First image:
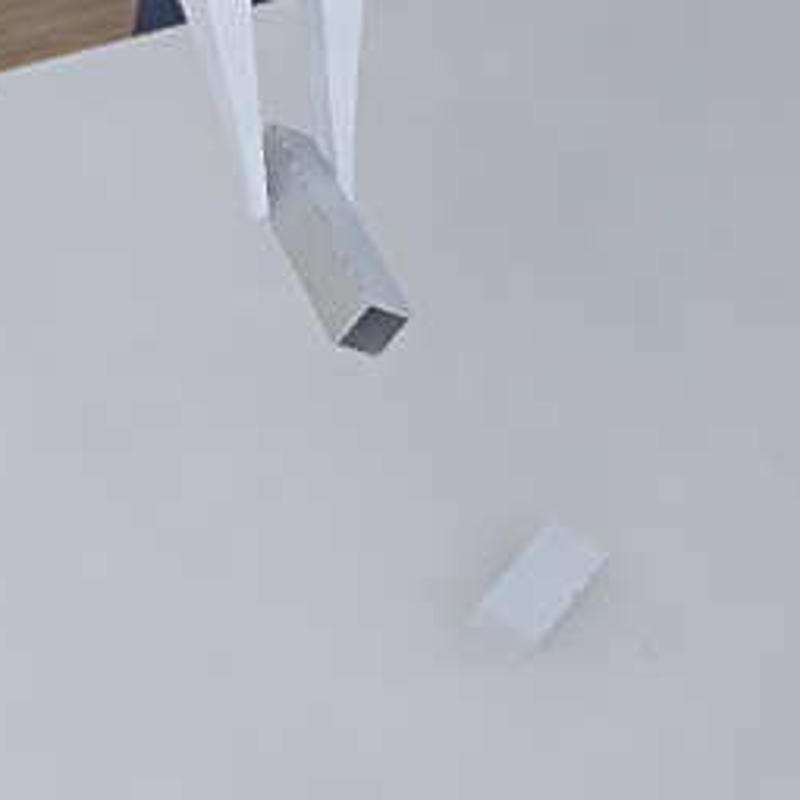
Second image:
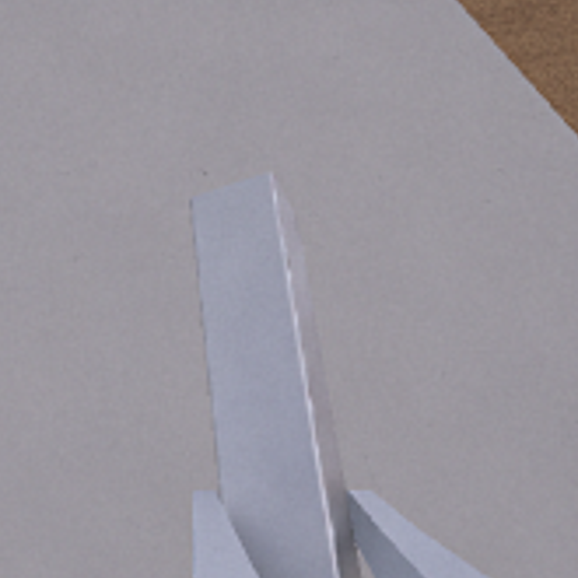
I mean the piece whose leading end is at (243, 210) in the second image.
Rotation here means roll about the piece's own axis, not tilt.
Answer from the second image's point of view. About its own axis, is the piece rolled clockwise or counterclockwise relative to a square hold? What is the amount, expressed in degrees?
28° counterclockwise
